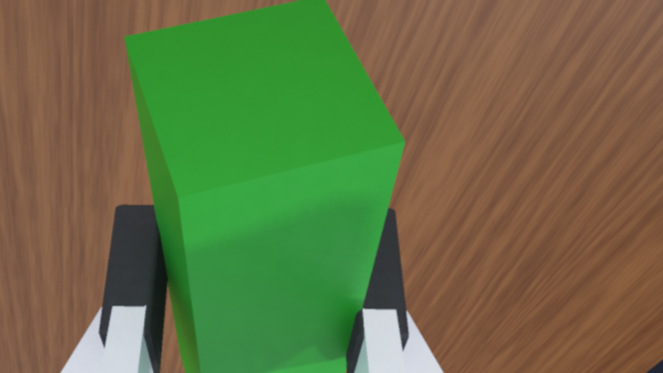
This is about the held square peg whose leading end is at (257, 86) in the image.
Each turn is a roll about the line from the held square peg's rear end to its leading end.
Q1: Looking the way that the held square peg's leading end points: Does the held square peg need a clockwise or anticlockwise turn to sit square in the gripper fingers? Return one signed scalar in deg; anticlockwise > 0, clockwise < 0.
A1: 18.4
